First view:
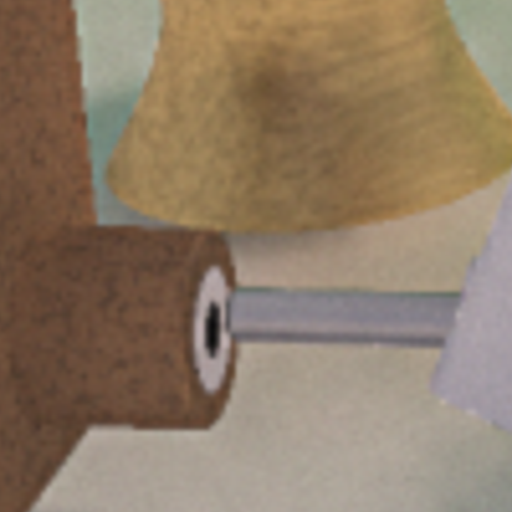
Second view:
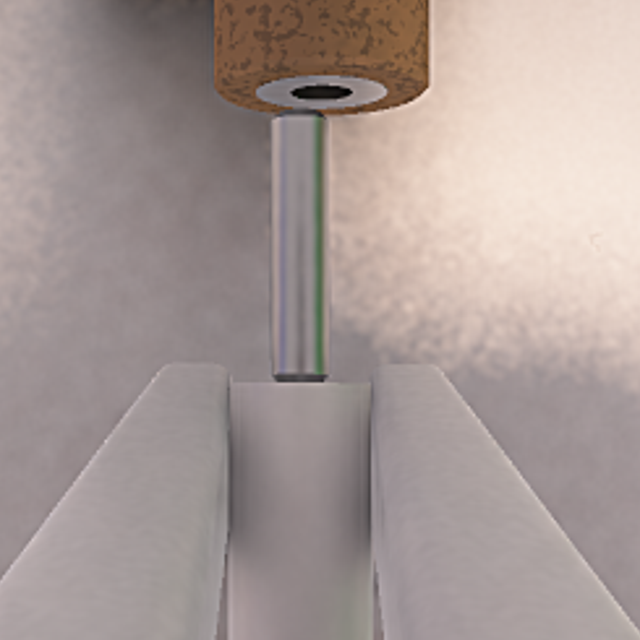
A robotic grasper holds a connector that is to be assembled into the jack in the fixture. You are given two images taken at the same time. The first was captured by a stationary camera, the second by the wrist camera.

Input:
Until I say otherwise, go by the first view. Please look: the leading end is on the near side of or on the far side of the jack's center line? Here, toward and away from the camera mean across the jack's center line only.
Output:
near side
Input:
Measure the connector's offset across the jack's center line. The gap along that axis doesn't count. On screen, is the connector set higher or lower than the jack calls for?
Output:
higher
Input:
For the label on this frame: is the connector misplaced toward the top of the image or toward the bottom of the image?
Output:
Top
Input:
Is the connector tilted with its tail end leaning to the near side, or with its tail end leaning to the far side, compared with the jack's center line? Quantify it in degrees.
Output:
0°
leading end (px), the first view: [229, 314]
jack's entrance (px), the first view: [212, 329]
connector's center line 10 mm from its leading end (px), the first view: [364, 318]
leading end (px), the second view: [300, 113]
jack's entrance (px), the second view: [321, 92]
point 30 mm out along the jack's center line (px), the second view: [323, 536]
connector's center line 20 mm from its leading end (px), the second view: [300, 413]
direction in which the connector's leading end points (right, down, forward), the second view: [0.00, -1.00, 0.06]
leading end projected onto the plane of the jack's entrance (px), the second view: [300, 85]
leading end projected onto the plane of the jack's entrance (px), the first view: [204, 313]
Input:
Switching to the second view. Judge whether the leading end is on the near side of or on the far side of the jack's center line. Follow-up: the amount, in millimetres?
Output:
near side, 1.9 mm
